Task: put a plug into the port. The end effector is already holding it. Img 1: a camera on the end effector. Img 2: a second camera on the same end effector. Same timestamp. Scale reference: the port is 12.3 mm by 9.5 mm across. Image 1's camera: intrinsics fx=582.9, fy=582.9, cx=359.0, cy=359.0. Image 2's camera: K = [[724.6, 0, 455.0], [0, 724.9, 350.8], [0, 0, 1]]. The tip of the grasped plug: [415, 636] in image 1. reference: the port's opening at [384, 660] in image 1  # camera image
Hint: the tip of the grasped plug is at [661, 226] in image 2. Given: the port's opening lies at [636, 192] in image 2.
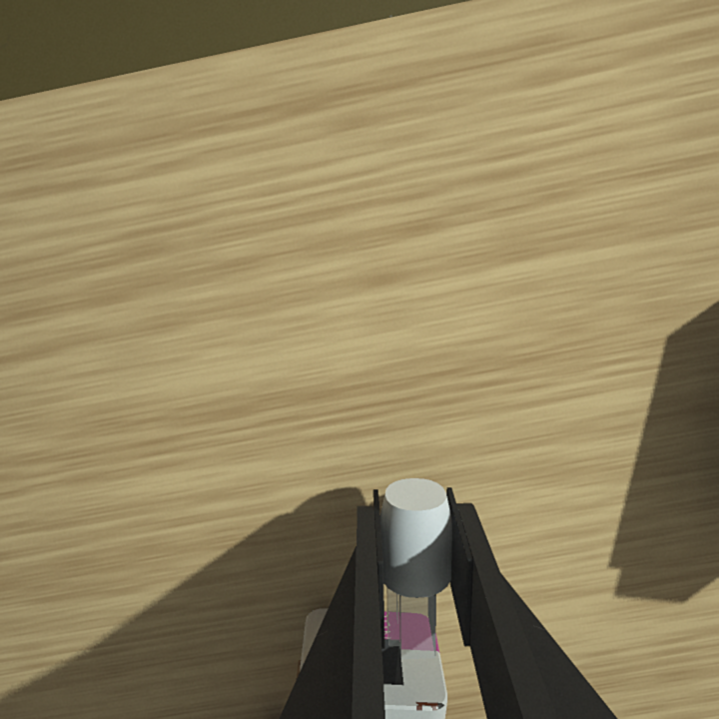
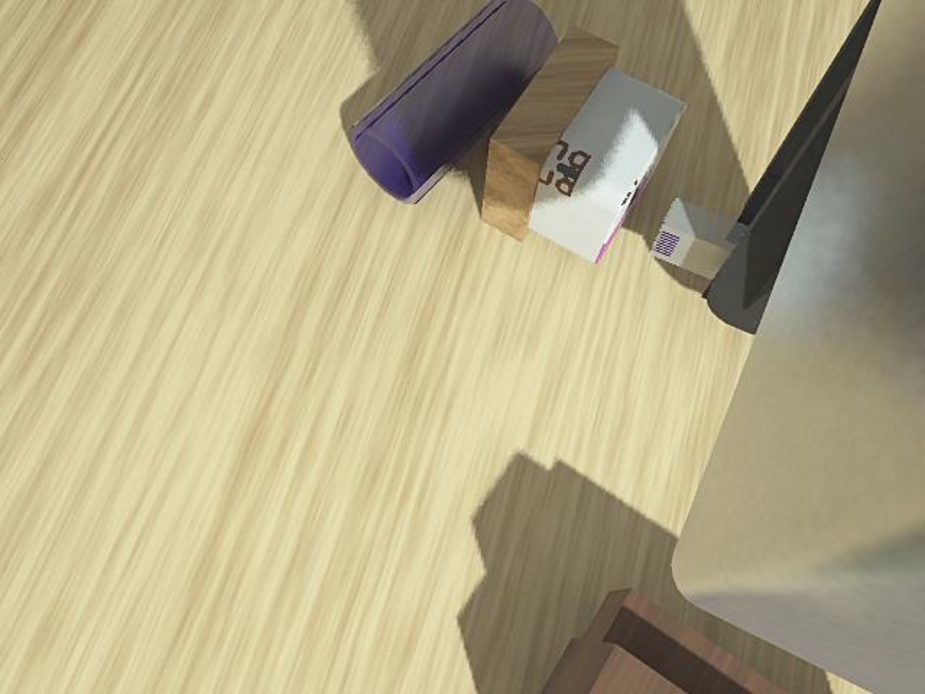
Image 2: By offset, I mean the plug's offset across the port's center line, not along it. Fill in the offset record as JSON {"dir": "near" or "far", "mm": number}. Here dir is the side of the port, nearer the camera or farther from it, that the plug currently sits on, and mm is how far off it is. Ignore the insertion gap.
{"dir": "near", "mm": 4.7}

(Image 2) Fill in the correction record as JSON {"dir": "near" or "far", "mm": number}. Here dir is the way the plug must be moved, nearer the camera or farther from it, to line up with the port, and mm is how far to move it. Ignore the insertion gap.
{"dir": "far", "mm": 4.7}

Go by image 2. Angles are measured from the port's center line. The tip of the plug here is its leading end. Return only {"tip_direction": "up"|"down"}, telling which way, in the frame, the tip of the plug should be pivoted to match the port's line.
{"tip_direction": "up"}

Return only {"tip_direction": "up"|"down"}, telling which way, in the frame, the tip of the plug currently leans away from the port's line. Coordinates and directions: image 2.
{"tip_direction": "down"}
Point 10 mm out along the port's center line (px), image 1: [387, 620]
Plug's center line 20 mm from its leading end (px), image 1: [415, 553]
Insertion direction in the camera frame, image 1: [-0.07, 0.96, 0.27]
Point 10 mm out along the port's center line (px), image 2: [680, 215]
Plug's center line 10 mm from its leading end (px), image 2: [710, 245]
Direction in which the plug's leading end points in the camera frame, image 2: [-0.90, -0.41, 0.17]
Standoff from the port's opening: 7.9 mm
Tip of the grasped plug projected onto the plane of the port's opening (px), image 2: [626, 207]
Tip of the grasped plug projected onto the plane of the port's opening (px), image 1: [411, 668]

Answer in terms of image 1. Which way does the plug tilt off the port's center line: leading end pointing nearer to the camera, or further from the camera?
Further

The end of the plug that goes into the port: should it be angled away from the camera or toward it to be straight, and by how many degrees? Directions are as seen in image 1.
Toward the camera, 3°
